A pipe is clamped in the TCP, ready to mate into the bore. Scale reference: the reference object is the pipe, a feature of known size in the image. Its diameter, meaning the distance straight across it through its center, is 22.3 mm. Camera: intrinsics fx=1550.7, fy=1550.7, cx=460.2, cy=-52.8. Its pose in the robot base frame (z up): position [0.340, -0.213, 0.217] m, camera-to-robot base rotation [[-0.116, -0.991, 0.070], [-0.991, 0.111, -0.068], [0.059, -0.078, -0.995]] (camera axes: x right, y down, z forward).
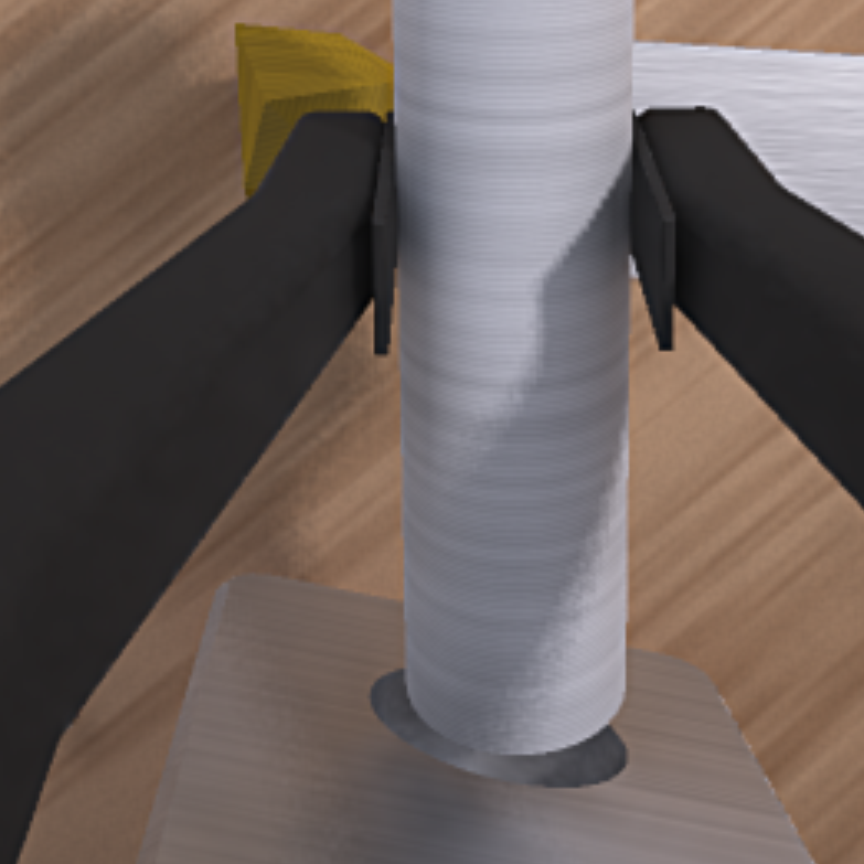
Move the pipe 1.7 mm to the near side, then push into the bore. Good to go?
Not yet. That move goes the wrong way. Swing the pipe's back end 10° right and 18° to the far side, pivoting on its tip. Shift the pipe 1.7 mm to the far side. Then push it straight in.
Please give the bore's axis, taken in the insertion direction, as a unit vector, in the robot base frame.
[-0.95, 0.32, 0.00]
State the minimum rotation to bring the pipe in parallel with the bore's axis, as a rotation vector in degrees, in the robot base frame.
[5, 15, -13]
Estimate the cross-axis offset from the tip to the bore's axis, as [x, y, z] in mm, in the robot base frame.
[0.2, 0.5, -1.8]
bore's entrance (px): [498, 722]
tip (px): [515, 677]
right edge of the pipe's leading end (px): [625, 688]
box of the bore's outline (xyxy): [370, 665, 627, 787]
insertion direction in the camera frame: [-0.21, 0.97, -0.09]
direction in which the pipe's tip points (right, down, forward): [0.01, 0.98, 0.20]
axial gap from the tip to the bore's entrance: 5.3 mm
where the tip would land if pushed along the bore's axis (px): [504, 730]
